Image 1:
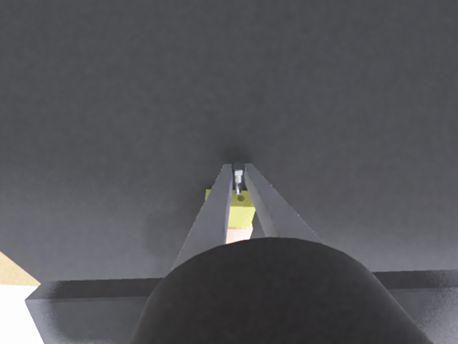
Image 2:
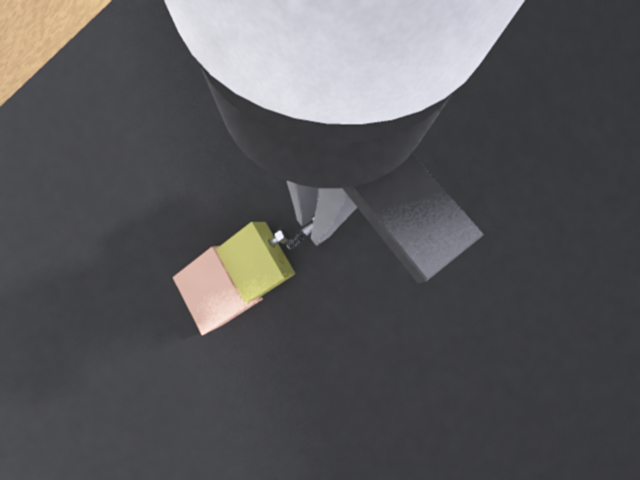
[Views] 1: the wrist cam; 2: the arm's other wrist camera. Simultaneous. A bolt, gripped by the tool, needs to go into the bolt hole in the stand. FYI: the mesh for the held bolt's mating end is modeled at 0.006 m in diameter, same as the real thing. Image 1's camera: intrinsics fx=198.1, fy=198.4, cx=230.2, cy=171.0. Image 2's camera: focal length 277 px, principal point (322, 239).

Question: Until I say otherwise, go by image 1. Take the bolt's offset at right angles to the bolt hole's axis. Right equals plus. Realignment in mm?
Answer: 4 mm
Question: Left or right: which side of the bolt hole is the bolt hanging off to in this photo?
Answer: left
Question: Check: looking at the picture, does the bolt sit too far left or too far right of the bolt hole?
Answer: Too far left
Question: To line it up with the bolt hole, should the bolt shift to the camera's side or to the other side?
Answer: the other side
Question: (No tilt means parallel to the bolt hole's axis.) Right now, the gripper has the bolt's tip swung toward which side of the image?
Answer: Right
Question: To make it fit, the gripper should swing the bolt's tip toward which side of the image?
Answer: Left
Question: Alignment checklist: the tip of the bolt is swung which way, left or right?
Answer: right
